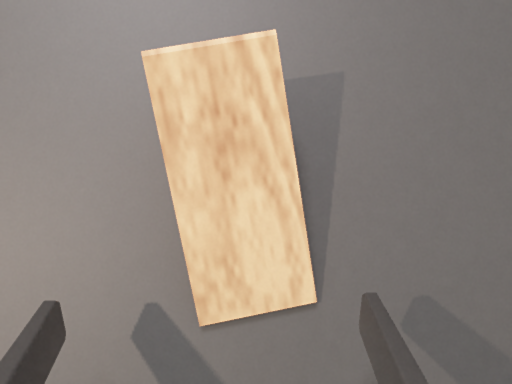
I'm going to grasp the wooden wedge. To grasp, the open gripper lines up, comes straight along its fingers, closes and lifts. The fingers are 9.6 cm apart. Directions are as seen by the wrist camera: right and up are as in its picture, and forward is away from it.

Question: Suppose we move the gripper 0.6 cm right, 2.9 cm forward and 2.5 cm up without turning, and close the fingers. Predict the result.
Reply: It's held firmly, and lifts cleanly.

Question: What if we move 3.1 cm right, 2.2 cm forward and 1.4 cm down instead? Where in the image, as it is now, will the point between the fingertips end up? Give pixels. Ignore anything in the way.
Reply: (302, 337)

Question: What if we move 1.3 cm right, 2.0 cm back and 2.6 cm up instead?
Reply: (252, 241)

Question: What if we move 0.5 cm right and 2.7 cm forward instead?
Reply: (232, 295)

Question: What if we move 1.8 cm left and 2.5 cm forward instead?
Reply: (173, 296)

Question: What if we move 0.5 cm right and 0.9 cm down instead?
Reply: (228, 341)
